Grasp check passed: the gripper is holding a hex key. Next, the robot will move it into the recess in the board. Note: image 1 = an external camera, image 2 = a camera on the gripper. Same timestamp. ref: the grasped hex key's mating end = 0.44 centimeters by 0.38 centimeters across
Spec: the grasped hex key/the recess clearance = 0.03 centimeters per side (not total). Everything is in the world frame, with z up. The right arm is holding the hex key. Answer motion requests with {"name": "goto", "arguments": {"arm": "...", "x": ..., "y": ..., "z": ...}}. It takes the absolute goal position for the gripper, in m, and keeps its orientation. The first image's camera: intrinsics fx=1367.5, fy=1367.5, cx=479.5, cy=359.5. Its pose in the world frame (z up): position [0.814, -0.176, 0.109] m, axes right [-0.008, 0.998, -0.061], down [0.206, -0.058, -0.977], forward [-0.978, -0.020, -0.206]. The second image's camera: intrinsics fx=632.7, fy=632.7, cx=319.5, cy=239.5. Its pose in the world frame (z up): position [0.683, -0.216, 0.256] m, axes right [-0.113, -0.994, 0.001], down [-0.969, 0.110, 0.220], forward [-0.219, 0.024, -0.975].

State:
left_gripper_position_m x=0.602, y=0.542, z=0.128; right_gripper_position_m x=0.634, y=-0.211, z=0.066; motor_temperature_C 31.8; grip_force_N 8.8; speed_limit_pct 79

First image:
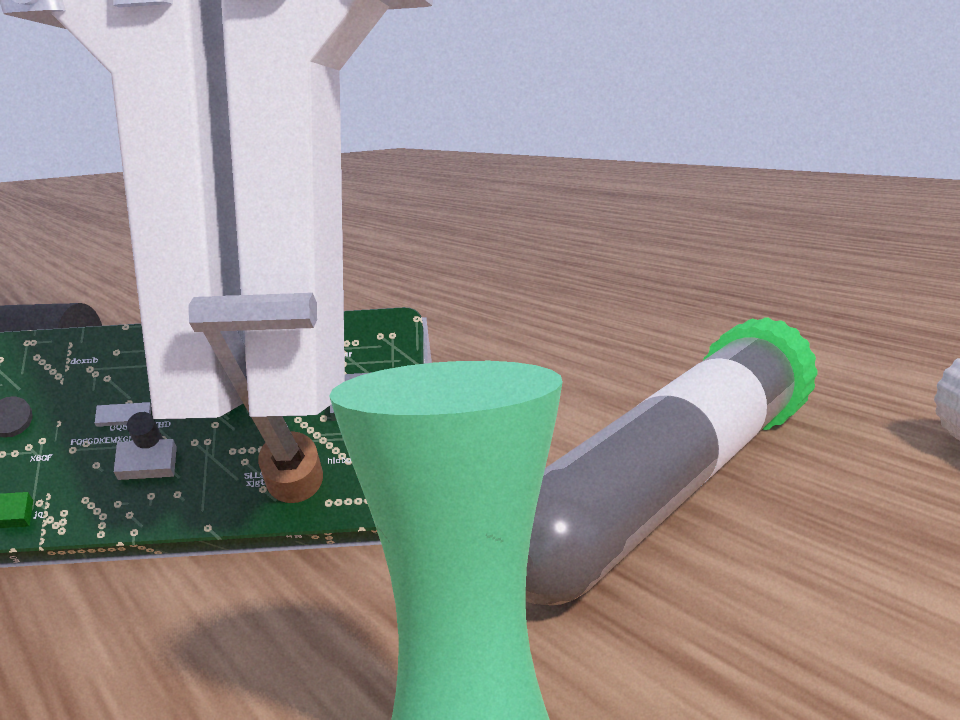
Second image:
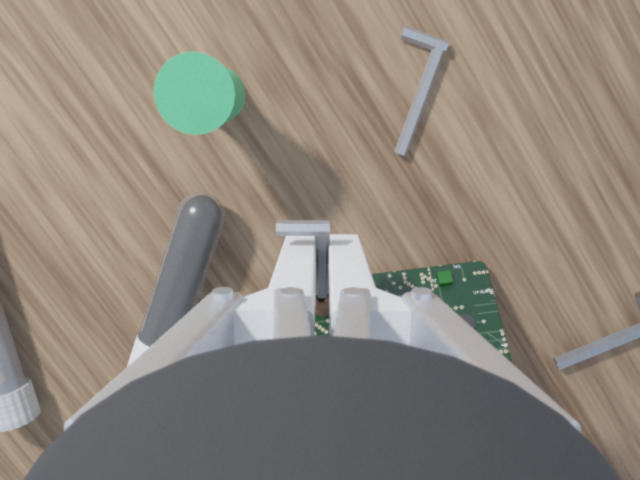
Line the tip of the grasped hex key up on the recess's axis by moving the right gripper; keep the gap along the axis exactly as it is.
{"name": "goto", "arguments": {"arm": "right", "x": 0.634, "y": -0.211, "z": 0.066}}
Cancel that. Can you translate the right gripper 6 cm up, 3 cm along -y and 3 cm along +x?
{"name": "goto", "arguments": {"arm": "right", "x": 0.664, "y": -0.241, "z": 0.126}}
